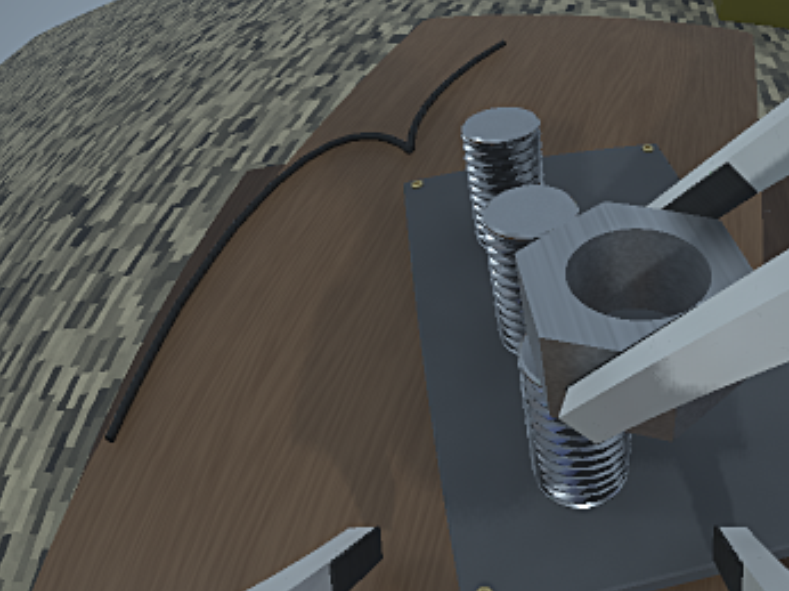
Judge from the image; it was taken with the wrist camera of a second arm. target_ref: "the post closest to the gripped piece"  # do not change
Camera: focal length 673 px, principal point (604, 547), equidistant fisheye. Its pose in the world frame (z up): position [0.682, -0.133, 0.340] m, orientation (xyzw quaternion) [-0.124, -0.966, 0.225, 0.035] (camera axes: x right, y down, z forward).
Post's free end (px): (577, 347)
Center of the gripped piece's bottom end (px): (636, 352)
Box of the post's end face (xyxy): [521, 309, 632, 389]
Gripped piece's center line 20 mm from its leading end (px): (638, 272)
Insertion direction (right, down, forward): [-0.01, 0.44, 0.90]
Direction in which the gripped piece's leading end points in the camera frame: [0.02, 0.45, 0.89]
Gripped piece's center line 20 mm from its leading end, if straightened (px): (642, 273)
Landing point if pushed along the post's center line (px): (635, 356)
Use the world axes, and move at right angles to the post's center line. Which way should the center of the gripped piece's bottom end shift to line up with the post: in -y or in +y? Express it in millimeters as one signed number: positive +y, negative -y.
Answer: -5
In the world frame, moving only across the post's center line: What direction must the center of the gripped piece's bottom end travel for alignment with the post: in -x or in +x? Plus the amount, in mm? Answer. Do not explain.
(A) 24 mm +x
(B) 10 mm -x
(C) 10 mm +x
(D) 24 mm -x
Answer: C
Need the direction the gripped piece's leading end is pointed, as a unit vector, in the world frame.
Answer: [-0.03, 0.01, -1.00]
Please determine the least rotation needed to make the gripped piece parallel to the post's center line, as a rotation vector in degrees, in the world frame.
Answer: [-1, -2, 0]
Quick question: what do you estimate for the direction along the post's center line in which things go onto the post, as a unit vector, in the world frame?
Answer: [0.00, 0.00, -1.00]
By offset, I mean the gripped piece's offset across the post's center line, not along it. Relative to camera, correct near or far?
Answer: Far
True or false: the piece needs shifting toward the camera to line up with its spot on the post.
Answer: False
